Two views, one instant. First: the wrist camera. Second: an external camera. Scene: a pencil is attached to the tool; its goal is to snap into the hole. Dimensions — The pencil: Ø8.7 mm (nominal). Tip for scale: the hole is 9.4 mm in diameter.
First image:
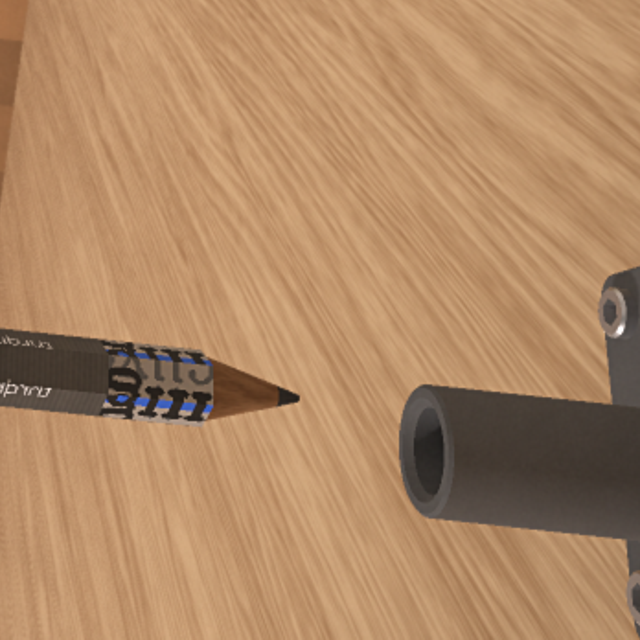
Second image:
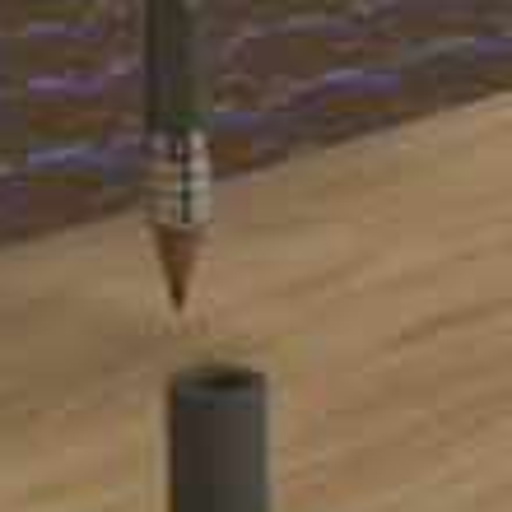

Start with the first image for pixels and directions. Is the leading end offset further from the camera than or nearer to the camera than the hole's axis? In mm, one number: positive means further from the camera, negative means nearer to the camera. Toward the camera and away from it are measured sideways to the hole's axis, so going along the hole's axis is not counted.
6.3
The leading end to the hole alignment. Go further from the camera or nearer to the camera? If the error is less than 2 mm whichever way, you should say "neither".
nearer
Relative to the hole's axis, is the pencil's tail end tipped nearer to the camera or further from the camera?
nearer
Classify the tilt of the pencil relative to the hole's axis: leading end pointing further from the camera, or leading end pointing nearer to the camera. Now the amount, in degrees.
further, 5°
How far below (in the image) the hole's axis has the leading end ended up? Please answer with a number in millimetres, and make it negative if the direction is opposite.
-4.1
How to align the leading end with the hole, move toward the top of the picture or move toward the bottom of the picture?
down
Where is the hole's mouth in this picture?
(422, 449)
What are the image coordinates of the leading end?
(298, 398)
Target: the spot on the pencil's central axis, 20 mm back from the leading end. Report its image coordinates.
(132, 380)
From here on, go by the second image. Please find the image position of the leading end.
(178, 308)
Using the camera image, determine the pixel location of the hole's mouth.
(216, 379)
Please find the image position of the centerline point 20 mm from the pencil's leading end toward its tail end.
(177, 160)
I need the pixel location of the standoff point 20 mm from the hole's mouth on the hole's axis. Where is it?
(214, 239)
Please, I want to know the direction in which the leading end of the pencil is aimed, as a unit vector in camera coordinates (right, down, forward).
[-0.01, 0.95, 0.30]
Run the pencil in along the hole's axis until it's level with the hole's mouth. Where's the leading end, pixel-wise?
(180, 392)
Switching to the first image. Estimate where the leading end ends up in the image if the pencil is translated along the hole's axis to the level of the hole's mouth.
(400, 409)
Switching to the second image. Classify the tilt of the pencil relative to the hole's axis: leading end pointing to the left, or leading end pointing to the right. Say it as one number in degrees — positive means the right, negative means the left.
-1
